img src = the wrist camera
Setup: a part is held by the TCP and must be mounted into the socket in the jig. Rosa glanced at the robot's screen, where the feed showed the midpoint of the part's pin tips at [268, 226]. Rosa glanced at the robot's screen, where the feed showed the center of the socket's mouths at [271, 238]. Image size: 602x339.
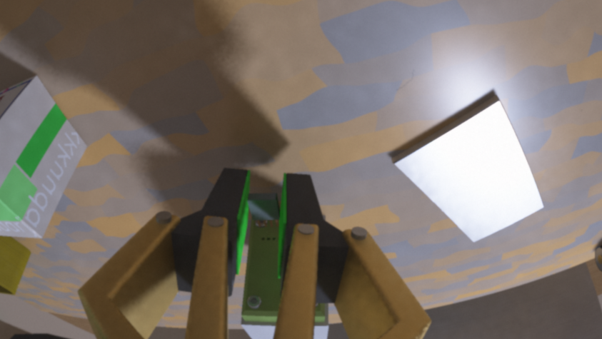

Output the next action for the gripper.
It's lined up and straight, so slide it straight in.

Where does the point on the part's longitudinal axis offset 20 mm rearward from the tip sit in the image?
[262, 199]

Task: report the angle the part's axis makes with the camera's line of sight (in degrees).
32°

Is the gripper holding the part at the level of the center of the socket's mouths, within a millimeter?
no

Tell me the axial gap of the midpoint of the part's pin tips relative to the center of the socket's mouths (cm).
1.08 cm

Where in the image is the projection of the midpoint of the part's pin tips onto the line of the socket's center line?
[268, 226]

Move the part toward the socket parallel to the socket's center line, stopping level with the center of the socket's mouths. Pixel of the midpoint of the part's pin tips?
[271, 238]

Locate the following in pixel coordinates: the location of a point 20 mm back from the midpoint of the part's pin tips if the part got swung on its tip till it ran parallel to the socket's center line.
[262, 199]
